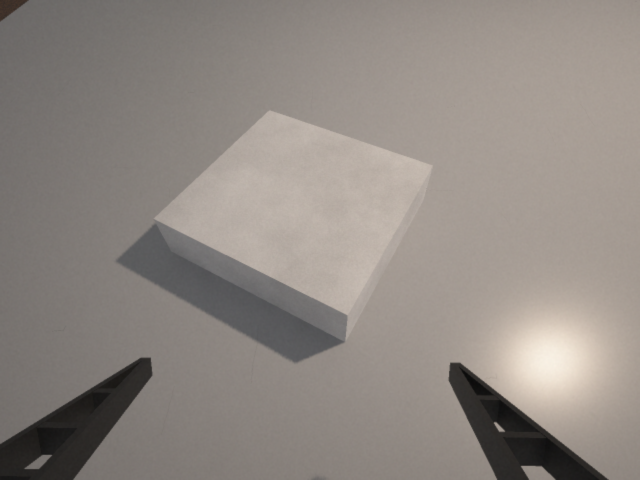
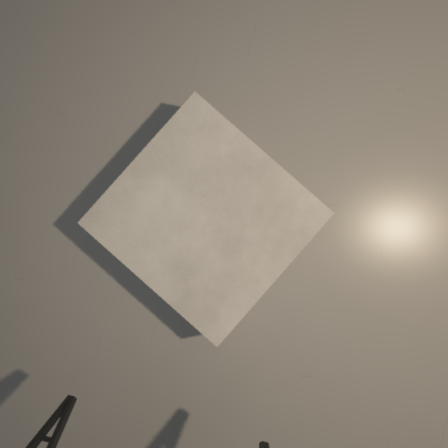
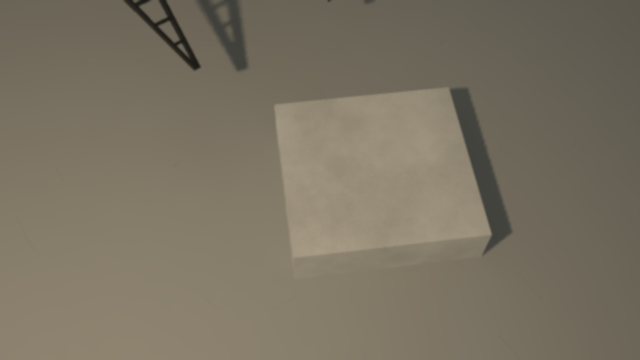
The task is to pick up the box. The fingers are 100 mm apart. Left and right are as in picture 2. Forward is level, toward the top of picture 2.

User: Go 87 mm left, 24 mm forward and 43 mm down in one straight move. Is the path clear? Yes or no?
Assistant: Yes
